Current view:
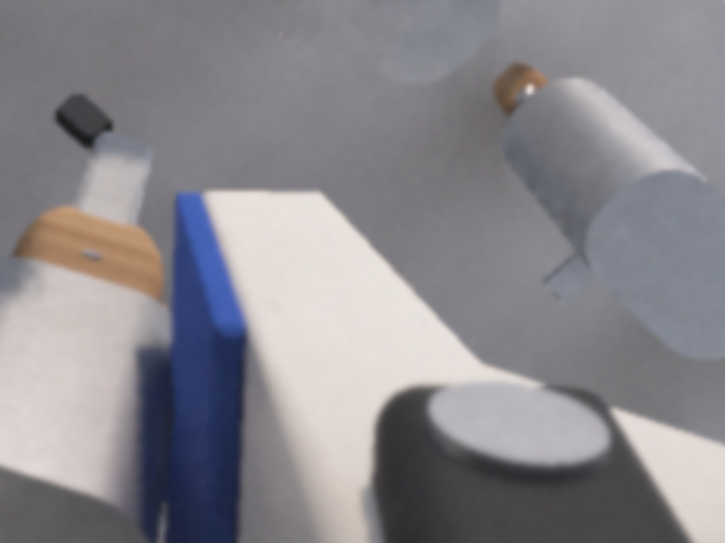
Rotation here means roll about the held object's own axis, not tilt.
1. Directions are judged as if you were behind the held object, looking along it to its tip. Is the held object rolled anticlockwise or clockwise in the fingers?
Clockwise
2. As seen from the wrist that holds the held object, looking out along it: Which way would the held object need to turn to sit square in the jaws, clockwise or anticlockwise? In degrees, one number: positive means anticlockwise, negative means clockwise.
13
